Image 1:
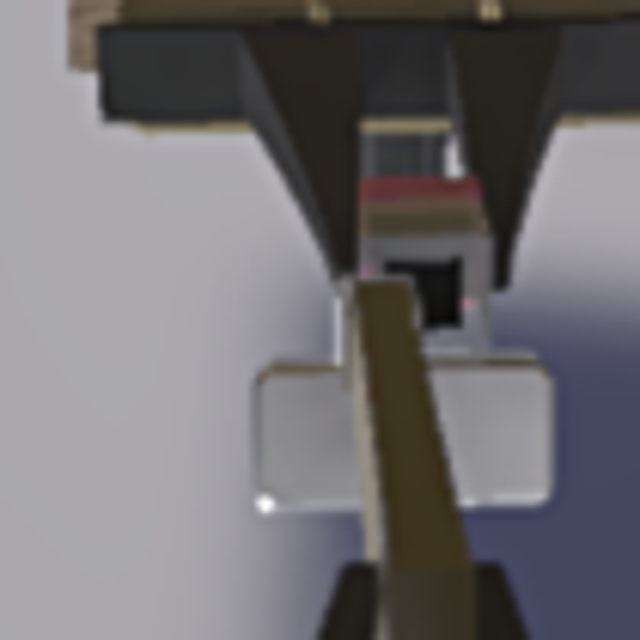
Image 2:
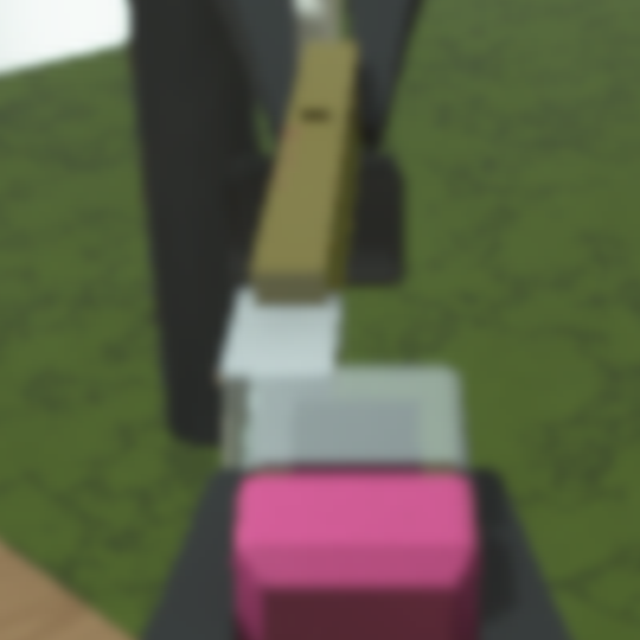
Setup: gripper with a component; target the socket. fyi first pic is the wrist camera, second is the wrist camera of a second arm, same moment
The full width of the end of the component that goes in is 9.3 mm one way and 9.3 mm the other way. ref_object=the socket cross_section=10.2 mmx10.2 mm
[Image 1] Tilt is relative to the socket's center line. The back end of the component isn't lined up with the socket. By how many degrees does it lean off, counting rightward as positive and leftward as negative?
+3°
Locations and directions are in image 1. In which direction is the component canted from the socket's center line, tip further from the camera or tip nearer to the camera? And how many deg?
further, 4°
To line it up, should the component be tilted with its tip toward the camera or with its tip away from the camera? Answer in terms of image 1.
Tilt it 4° with its tip toward the camera.
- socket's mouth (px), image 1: (425, 294)
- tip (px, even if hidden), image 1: (374, 311)
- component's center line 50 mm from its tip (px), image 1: (402, 484)
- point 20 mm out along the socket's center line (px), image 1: (431, 362)
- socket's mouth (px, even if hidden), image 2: (355, 452)
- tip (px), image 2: (277, 422)
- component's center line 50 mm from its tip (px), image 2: (316, 193)
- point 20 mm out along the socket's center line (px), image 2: (354, 323)
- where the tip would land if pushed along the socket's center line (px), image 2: (276, 443)
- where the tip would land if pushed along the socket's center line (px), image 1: (374, 302)
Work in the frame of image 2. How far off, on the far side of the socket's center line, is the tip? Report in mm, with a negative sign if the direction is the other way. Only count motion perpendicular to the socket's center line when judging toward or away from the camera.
-0.7
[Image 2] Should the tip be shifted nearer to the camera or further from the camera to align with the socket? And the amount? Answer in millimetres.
further, 0.7 mm
